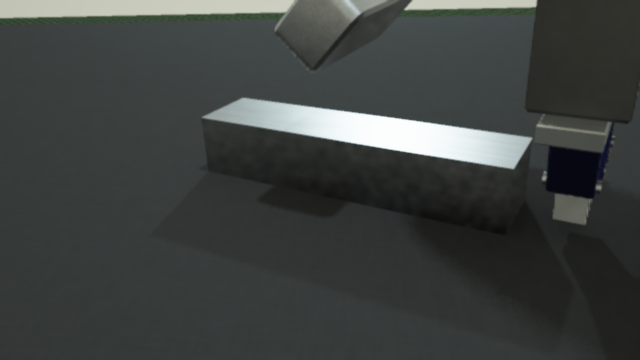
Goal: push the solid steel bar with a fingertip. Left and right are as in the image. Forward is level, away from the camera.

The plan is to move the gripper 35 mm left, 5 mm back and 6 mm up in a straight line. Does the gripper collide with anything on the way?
Yes
